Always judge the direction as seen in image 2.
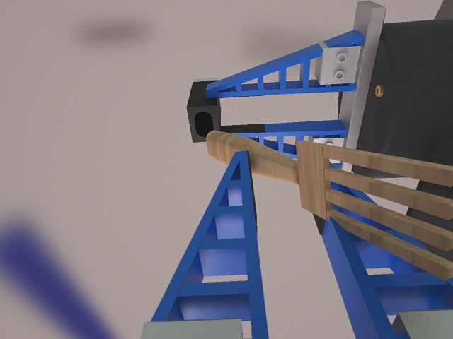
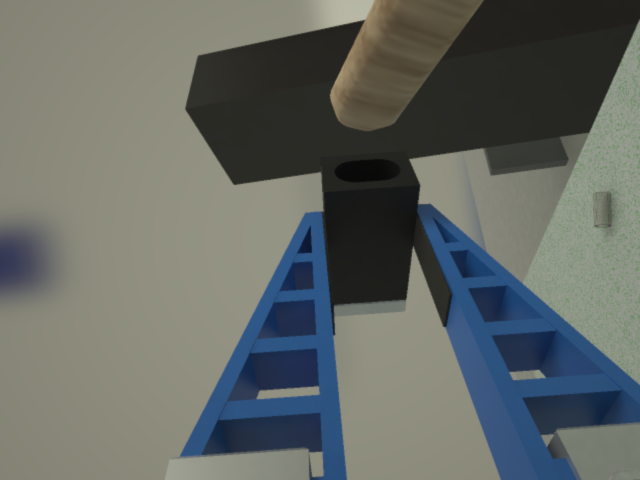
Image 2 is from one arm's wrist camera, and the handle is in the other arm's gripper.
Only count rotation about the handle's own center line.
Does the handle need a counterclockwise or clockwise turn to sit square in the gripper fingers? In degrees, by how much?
clockwise, 5°
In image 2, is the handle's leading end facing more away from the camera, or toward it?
away
